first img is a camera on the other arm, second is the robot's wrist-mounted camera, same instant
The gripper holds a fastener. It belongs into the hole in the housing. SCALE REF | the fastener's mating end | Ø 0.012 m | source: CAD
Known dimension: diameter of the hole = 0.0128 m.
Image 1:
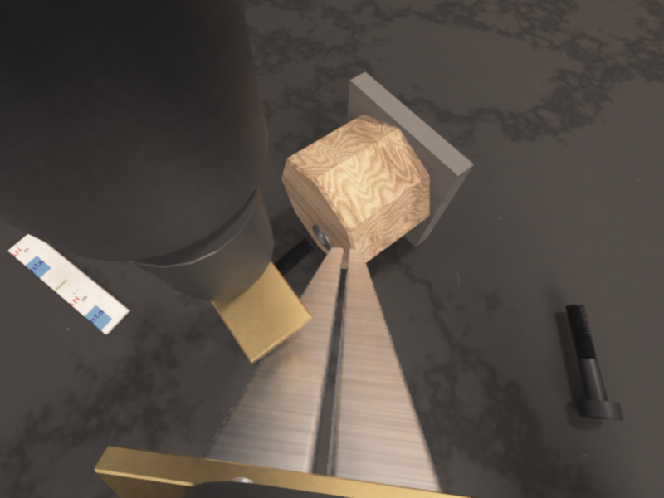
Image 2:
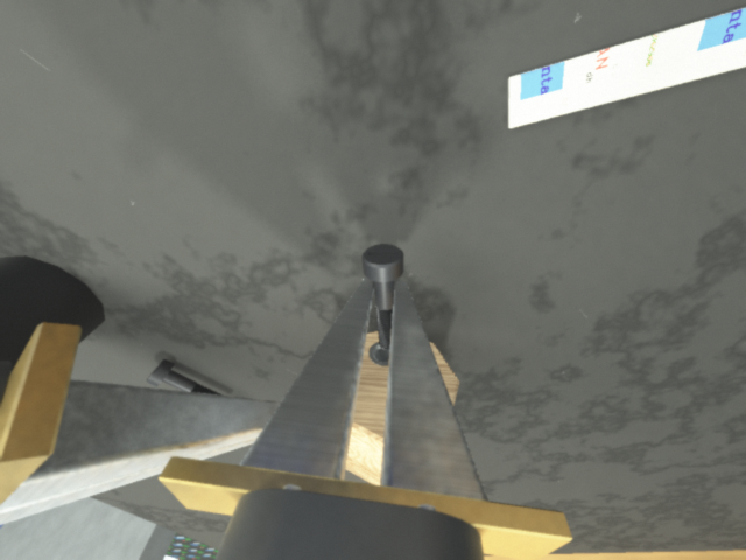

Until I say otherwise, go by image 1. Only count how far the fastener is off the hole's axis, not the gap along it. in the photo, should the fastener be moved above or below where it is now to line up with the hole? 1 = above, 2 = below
2

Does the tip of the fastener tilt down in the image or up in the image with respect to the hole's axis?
Up

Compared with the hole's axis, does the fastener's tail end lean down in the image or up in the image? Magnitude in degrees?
Down, 6°

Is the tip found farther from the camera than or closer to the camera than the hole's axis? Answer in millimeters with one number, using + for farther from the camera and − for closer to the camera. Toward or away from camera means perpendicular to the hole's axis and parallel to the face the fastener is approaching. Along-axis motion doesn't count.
0.9

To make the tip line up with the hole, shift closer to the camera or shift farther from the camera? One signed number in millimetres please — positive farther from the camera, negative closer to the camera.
-0.9
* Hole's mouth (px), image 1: [321, 238]
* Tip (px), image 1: [309, 244]
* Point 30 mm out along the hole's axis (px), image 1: [287, 261]
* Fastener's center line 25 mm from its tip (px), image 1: [283, 266]
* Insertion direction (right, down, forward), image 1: [0.79, -0.55, 0.26]
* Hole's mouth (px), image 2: [383, 353]
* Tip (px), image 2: [387, 343]
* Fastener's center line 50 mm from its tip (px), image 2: [384, 288]
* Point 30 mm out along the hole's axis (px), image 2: [387, 322]
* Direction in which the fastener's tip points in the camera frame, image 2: [0.06, 0.78, 0.62]
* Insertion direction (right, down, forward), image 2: [-0.06, 0.80, 0.59]
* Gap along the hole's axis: 9.8 mm
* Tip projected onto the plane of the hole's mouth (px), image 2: [386, 352]
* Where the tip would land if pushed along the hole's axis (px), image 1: [319, 236]

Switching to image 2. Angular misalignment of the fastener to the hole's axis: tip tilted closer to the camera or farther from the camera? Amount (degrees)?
Farther, 3°

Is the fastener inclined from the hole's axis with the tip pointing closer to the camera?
No
